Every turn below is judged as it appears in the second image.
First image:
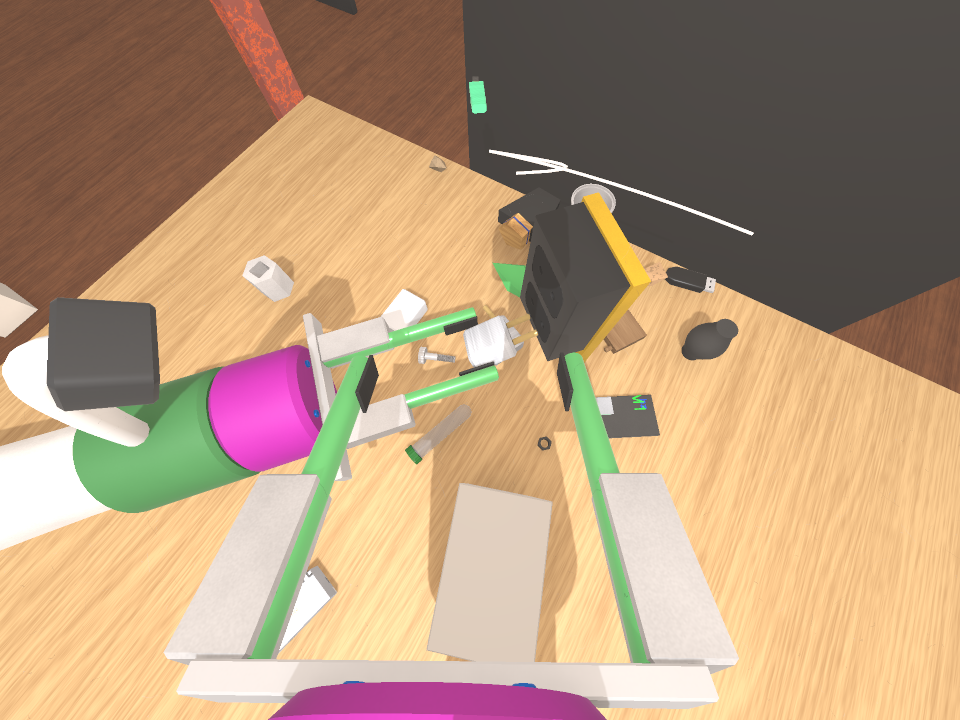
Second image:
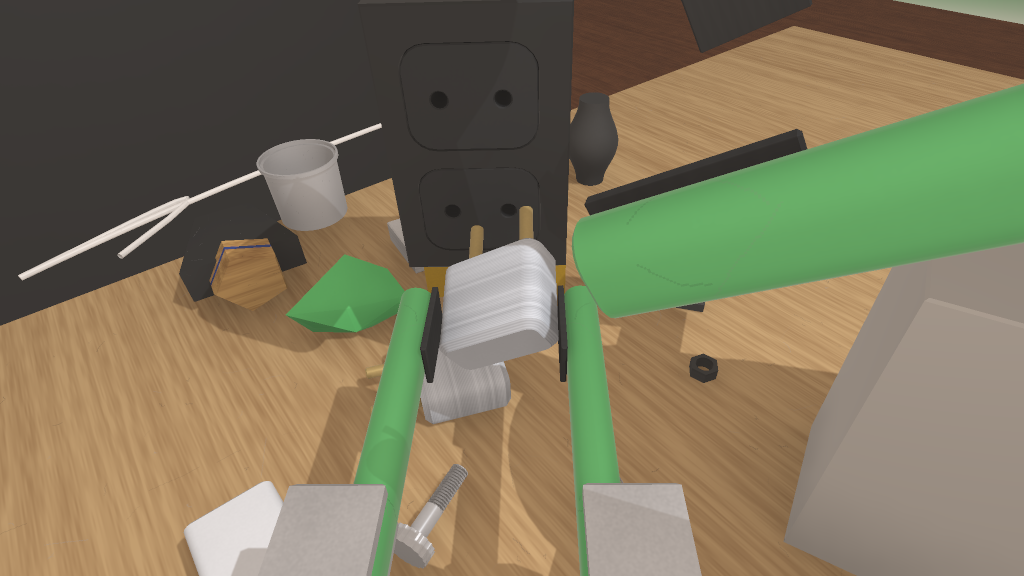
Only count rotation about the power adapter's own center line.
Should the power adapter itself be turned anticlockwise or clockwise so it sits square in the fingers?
clockwise

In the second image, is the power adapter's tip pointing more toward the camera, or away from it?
away

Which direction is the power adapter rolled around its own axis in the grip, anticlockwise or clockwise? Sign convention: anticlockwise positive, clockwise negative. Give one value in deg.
+28
